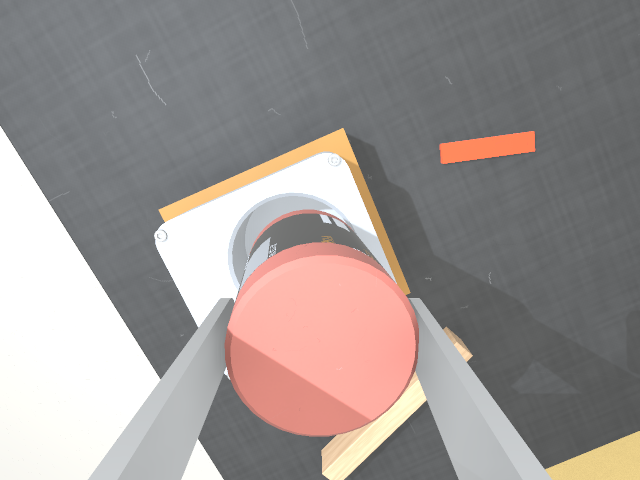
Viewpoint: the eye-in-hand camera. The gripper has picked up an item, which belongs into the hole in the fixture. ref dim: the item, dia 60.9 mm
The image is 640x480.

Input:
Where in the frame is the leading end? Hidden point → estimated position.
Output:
[307, 266]
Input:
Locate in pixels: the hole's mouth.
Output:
[294, 259]
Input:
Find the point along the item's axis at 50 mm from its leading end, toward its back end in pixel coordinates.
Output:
[313, 299]
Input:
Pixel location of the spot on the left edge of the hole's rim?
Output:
[231, 249]
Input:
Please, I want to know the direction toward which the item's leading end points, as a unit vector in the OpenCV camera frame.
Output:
[-0.08, -0.21, 0.97]
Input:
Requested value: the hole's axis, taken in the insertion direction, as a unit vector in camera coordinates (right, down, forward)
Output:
[0.00, -0.21, 0.98]
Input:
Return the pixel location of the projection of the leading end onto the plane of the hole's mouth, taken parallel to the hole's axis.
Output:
[307, 263]
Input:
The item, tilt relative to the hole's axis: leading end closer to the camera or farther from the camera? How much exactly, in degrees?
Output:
Farther, 1 deg
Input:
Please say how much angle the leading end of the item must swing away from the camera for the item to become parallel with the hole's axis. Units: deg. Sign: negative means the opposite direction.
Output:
-1
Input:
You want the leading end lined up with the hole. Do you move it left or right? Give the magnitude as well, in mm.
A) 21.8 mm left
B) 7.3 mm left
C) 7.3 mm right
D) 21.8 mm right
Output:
B
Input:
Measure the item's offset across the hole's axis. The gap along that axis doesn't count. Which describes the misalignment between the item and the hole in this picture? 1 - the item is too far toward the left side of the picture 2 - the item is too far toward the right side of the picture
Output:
2
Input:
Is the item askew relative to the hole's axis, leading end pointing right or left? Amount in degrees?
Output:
Left, 5 deg
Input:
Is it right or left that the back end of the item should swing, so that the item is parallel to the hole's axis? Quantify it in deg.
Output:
Left, 5 deg
